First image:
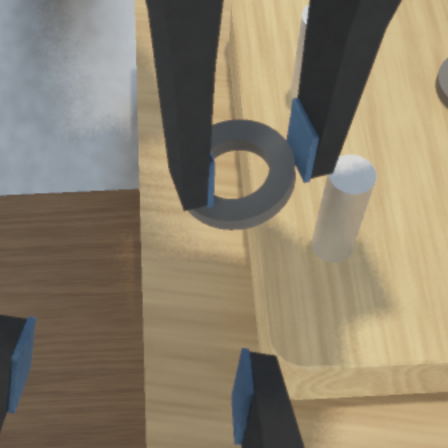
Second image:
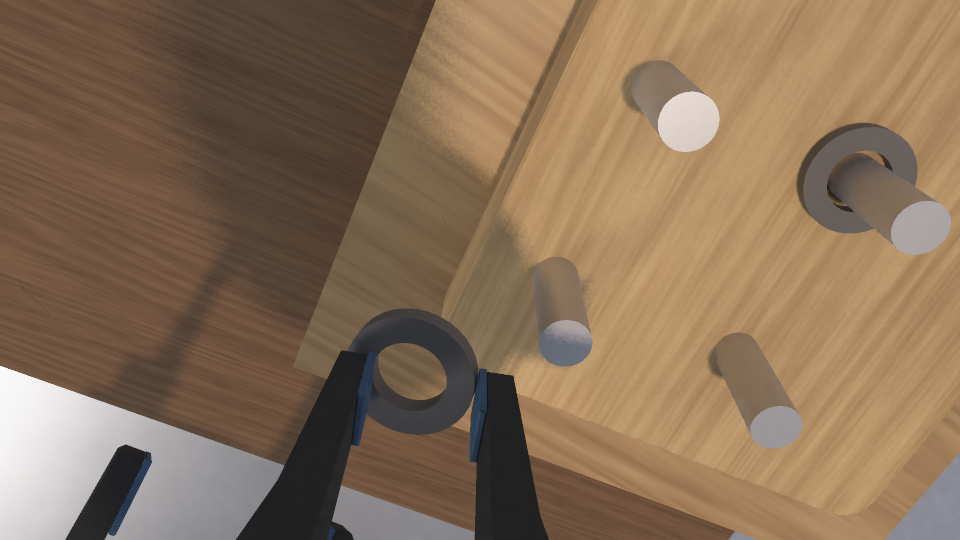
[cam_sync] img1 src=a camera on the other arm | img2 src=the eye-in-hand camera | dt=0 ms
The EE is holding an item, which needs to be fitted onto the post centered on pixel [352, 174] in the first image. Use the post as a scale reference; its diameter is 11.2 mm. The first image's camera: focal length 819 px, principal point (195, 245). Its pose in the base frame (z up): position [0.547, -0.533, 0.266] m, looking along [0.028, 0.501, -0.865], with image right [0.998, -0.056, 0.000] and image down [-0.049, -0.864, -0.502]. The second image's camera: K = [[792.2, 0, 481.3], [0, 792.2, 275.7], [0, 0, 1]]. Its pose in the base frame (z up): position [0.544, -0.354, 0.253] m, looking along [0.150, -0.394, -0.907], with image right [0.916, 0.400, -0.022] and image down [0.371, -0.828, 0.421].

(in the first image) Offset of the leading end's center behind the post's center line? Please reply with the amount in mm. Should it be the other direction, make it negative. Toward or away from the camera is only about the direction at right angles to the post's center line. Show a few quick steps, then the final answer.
The first image: leading end at (236, 179), post at (352, 174)
The second image: leading end at (414, 367), post at (565, 343)
Let g be the gap along the axis, d the offset away from the first image's camera, and s the offset to the right in the first image
s ≈ -25.1 mm
In the first image it looks -7.3 mm out along the axis: 0.59 g + 0.8 d + 0.09 s = -7.3
In the second image it looks 0.5 mm out along the axis: 0.5 g - 0.57 d + 0.65 s = 0.5
Solving: g = 14.4 mm, d = -16.9 mm
=> -16.9
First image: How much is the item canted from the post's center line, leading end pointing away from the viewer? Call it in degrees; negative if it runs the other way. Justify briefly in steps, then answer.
Leading end at (236, 179)
10 mm back along its center line: (230, 152)
If it were straight, that would be at (238, 150)
The difference has a component of 2.9 px toward the viewer
At about 4.02 px/mm, that's 2.9 / 4.02 = 0.7 mm
Its back end leans asin(0.7 / 10) = 4° that way, so its leading end points away from the viewer
=> 4
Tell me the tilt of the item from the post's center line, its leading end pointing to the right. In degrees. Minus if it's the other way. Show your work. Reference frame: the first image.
Leading end at (236, 179)
10 mm back along its center line: (230, 152)
If it were straight, that would be at (238, 150)
The difference has a component of 7.5 px to the left
At about 4.94 px/mm, that's 7.5 / 4.94 = 1.5 mm
Its back end leans asin(1.5 / 10) = 9° that way, so its leading end points to the right
=> 9
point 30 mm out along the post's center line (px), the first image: (376, 88)
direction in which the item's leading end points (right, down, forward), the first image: [0.16, 0.46, 0.87]
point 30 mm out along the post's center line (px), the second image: (578, 429)
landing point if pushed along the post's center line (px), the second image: (421, 331)
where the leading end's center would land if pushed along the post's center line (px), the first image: (233, 214)
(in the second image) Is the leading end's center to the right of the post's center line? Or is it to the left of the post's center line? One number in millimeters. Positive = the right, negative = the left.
-30.2
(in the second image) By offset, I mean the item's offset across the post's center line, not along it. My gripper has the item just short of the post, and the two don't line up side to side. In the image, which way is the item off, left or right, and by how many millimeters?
Left, 30.2 mm
